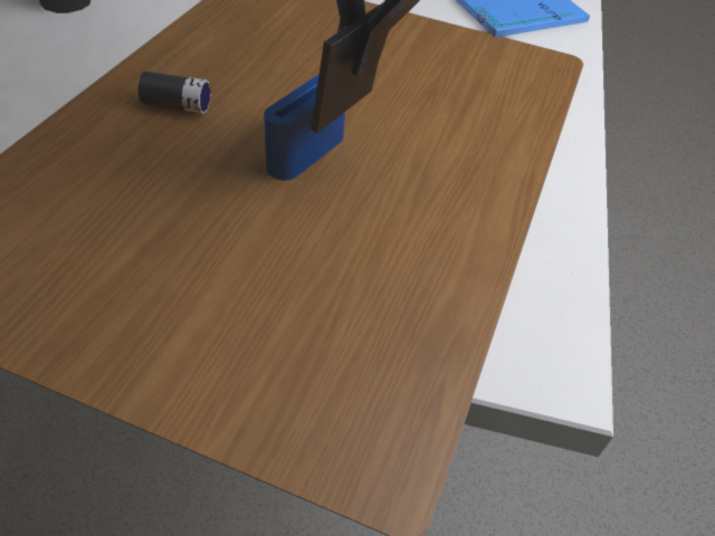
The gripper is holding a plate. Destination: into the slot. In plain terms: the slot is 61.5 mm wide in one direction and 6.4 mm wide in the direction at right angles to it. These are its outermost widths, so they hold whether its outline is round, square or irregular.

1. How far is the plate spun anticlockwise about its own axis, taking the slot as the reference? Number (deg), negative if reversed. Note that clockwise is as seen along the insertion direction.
-2

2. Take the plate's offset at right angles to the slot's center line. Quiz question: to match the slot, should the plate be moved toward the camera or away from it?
Away from it

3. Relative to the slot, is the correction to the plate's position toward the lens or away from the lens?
Away from the lens

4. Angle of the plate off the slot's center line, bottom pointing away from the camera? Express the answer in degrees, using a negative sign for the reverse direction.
+9

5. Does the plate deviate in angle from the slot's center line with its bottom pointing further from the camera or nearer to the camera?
Further

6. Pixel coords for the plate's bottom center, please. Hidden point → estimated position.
(342, 109)

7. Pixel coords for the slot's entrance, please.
(306, 96)

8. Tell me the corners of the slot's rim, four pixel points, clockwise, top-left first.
(274, 113), (328, 77), (335, 80), (281, 117)

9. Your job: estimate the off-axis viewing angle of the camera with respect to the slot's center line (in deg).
57 degrees

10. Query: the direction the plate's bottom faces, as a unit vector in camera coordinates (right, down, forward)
[-0.17, 0.53, 0.83]

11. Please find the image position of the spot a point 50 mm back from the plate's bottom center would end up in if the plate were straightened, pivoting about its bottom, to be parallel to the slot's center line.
(345, 42)

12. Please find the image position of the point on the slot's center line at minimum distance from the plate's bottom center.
(306, 89)

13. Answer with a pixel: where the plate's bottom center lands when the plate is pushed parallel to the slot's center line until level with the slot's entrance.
(341, 116)
